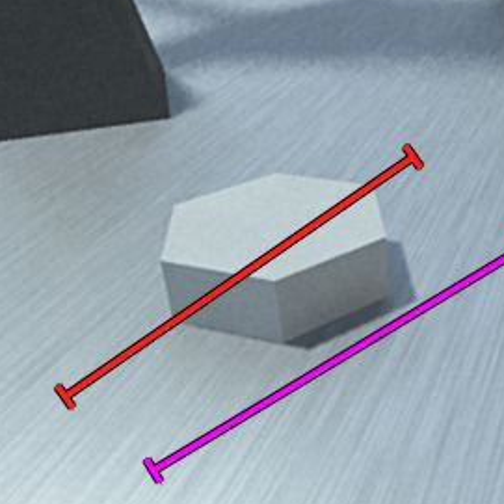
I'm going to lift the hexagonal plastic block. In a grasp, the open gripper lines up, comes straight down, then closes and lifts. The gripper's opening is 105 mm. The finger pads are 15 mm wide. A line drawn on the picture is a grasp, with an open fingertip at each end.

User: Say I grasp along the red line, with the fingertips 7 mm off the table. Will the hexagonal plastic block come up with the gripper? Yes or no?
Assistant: Yes
